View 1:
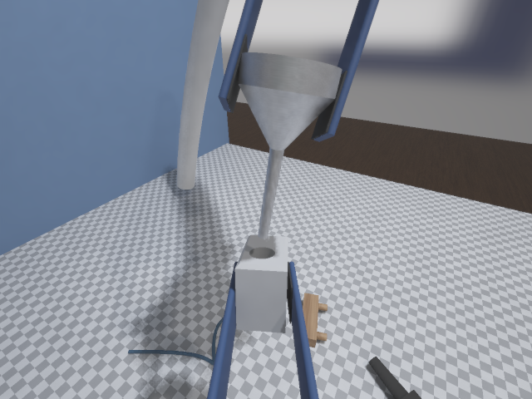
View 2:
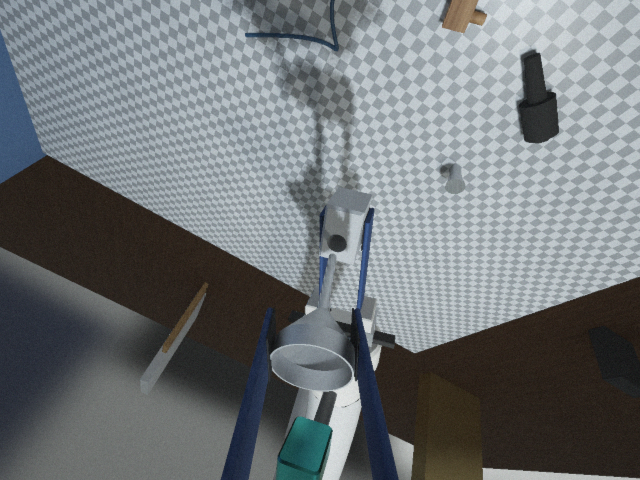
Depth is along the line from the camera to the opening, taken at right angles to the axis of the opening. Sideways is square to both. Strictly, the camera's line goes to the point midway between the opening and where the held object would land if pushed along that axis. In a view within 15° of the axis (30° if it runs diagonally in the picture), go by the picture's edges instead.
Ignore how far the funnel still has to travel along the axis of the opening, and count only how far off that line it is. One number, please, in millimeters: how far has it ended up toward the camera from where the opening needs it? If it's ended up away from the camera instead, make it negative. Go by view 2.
-3 mm

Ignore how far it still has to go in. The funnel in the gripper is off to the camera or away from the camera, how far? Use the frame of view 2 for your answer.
Away from the camera, 3 mm.

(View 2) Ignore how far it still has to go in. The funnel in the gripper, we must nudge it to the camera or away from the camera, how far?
To the camera, 3 mm.

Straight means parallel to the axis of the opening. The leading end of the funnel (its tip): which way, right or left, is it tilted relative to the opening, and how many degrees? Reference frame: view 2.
Left, 10°

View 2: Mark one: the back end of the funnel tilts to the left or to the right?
right

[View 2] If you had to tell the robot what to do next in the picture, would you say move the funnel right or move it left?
I'd say move it left.

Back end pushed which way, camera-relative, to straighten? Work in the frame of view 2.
Toward the camera.
